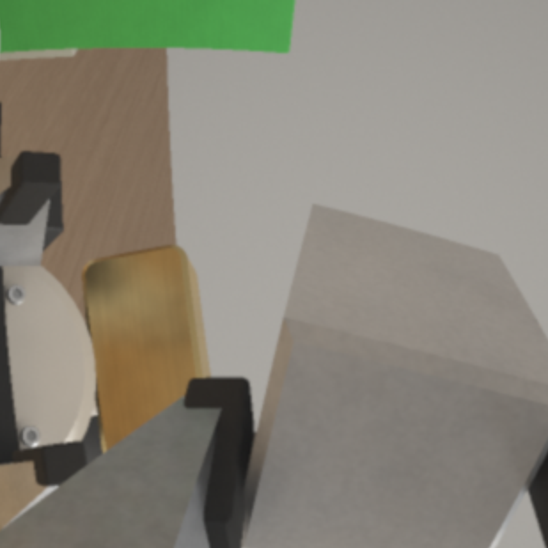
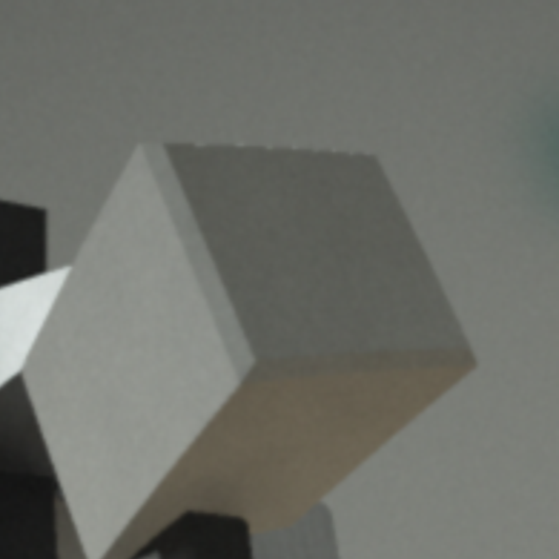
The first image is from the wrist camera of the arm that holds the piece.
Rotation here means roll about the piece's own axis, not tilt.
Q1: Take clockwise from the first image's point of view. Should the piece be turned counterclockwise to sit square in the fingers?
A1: Yes

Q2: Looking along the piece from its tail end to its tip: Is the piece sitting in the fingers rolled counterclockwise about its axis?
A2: No

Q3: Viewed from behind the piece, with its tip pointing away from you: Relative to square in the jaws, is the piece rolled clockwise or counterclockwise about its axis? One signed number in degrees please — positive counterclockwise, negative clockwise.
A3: -15

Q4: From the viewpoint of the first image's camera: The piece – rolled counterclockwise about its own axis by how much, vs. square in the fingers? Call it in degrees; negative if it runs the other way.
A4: -15
